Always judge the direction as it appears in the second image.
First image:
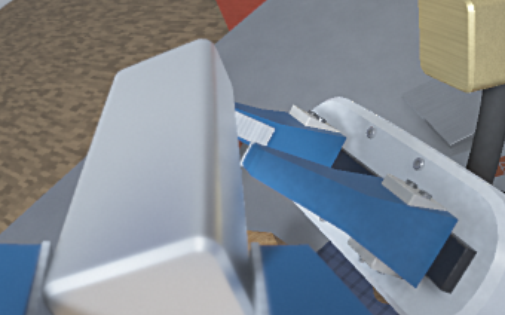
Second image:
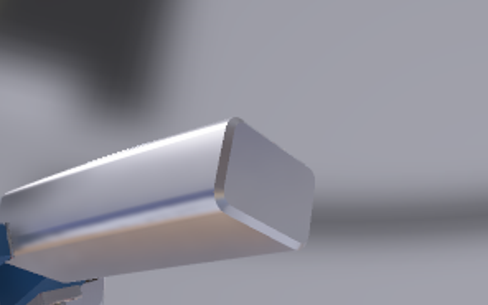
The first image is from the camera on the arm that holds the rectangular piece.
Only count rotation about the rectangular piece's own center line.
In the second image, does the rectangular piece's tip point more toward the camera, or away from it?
Toward
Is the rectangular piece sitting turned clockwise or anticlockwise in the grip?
Clockwise
